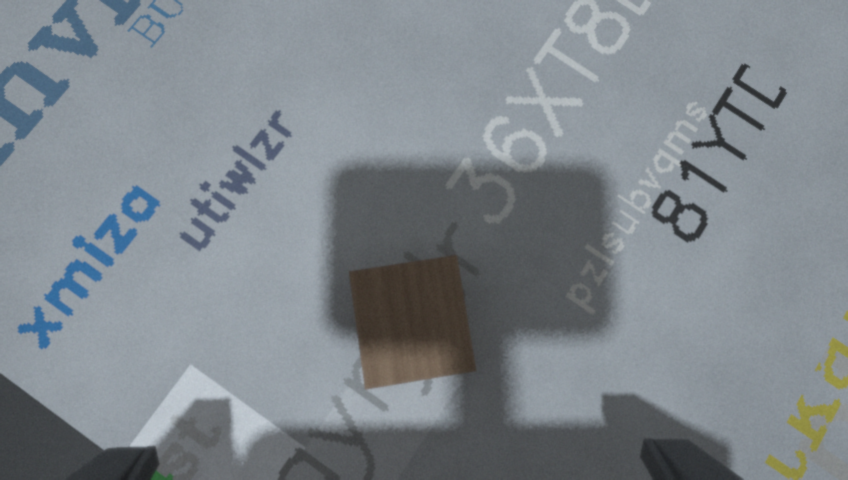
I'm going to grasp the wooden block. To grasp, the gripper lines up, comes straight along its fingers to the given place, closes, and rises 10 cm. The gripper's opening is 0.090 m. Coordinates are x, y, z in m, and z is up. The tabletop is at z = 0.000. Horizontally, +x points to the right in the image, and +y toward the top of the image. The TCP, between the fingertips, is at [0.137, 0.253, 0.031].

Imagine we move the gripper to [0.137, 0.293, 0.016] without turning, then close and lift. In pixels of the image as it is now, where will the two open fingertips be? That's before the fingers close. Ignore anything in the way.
[205, 249] and [599, 249]

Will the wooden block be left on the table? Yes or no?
Yes

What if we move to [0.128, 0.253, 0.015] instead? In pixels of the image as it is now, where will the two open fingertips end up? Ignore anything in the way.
[150, 434] and [564, 428]
